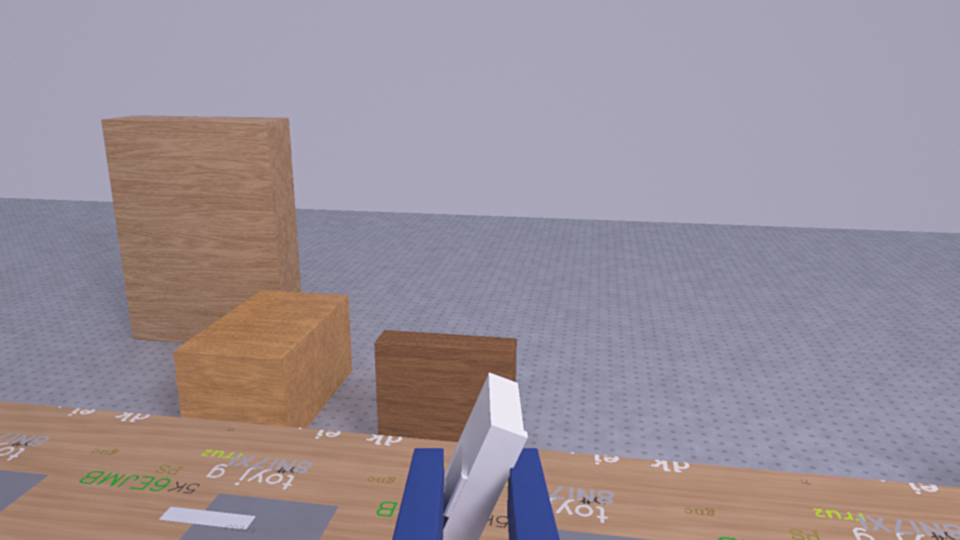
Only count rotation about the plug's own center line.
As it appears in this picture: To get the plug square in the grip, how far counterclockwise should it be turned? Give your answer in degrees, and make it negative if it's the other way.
22
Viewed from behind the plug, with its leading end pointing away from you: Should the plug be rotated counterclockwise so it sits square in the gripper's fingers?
Yes
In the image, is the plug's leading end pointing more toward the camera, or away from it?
Away
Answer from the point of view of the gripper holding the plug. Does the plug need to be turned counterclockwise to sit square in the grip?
Yes
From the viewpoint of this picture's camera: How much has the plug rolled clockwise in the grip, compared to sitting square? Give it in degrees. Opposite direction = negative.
22
